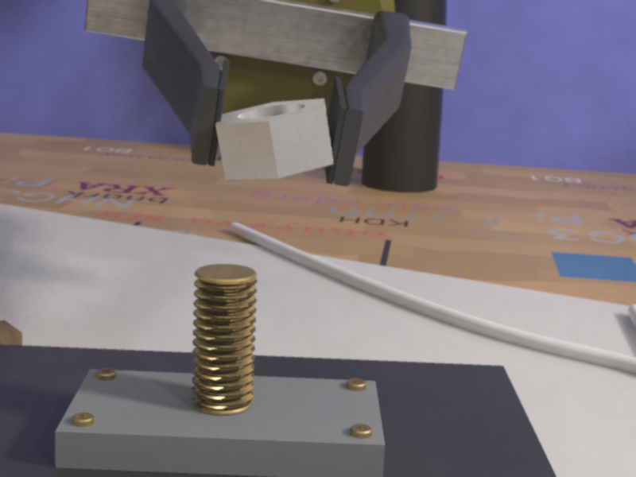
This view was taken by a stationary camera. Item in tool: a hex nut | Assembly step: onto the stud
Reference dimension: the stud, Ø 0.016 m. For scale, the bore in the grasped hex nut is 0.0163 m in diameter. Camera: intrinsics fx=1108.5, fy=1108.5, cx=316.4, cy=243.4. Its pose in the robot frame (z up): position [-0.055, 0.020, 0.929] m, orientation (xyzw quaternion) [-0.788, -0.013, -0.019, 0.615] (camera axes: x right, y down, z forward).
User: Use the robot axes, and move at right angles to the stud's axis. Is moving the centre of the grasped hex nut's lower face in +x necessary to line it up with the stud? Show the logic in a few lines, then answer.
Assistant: Move right ≈ -12.4 mm, along [1.00, 0.04, 0.00]
Move away from the camera ≈ 1.1 mm, along [-0.04, 1.00, 0.00]
x: -12.4 × 1.0 + 1.1 × -0.04 = -12.4 mm
=> no

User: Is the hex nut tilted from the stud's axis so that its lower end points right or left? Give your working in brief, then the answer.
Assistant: Lower end at (280, 166)
10 mm back along its center line: (273, 125)
If it were straight, that would be at (282, 125)
The difference has a component of 8.3 px left
At about 4.19 px/mm, that's 8.3 / 4.19 = 2.0 mm
Its upper end leans asin(2.0 / 10) = 12° that way, so its lower end points right
=> right

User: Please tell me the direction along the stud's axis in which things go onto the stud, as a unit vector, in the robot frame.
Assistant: [0.00, 0.00, -1.00]

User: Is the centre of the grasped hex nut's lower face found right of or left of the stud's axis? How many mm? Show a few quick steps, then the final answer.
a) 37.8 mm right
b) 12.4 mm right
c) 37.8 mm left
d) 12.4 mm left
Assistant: Lower end at (280, 166), stud at (225, 271)
Gap along the axis ≈ 27.0 mm
Pushed straight on, it lands at (276, 274)
Its miss has a component of 50.4 px right
Scale that way ≈ 4.05 px/mm
Offset = 50.4 / 4.05 = 12.4 mm
=> b

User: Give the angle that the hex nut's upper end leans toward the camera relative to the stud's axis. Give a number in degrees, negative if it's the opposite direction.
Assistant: +1

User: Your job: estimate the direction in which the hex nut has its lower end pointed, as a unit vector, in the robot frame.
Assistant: [0.20, 0.03, -0.98]

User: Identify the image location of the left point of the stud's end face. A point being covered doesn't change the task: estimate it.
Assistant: (196, 270)

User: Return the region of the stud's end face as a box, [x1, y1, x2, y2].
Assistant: [196, 263, 255, 279]

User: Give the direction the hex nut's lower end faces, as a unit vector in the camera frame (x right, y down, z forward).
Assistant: [0.15, 0.95, 0.27]
